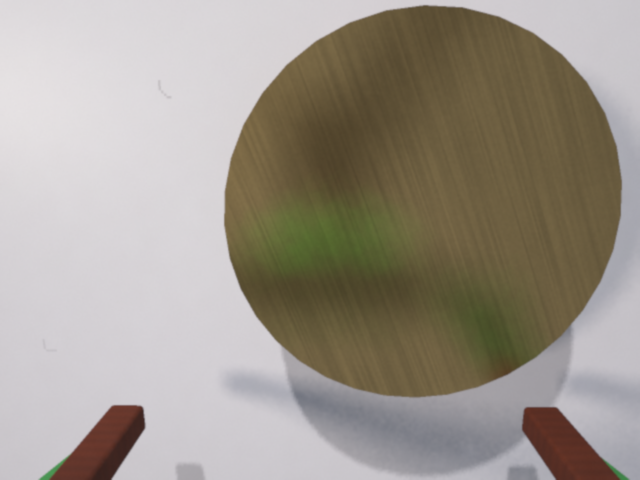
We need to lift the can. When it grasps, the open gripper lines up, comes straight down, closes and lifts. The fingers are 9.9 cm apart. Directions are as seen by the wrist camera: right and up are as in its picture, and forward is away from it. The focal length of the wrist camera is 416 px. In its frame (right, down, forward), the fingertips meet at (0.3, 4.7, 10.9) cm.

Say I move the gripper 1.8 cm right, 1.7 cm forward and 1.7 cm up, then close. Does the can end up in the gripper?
No

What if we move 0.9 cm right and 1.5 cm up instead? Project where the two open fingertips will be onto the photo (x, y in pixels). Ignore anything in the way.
(179, 359) and (556, 359)
